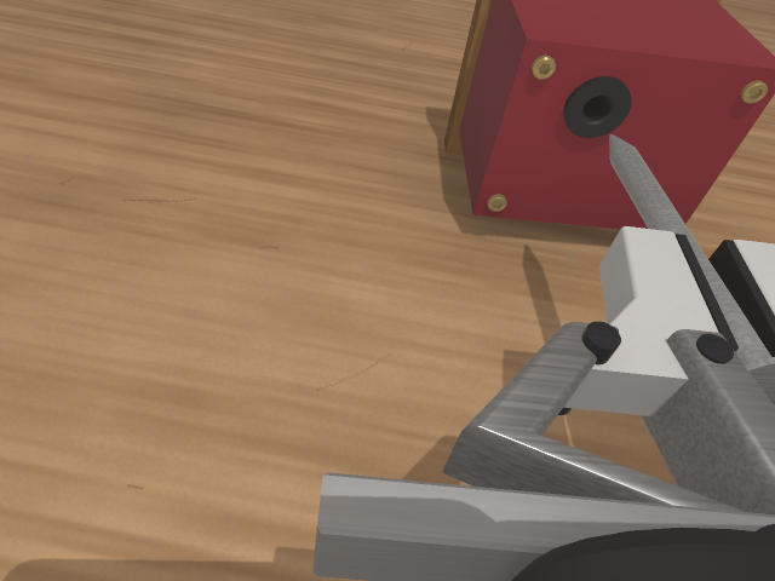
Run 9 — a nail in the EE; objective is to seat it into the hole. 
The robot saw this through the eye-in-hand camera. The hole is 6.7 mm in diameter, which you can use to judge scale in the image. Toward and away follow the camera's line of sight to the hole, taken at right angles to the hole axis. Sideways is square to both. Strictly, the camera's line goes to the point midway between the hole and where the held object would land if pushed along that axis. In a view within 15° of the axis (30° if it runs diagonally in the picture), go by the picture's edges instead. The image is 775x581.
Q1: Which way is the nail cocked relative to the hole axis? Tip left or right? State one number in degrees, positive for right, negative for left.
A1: -3
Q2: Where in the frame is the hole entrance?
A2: (597, 110)
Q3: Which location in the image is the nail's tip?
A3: (610, 135)
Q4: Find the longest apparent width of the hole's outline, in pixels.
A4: 31 px
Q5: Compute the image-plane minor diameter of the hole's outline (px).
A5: 23 px
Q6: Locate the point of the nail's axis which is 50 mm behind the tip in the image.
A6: (710, 298)
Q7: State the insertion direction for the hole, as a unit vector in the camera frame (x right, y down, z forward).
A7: [0.02, -0.73, 0.68]
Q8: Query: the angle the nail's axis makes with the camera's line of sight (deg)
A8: 38°
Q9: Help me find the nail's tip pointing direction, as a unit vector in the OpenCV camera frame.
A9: [-0.03, -0.72, 0.70]
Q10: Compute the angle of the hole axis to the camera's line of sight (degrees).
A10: 35°
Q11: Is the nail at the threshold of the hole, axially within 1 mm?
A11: No
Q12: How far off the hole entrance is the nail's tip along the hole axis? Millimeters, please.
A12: 11.3 mm
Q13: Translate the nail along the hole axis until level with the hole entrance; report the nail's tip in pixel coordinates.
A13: (597, 109)
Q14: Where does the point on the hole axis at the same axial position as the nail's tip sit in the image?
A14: (610, 135)
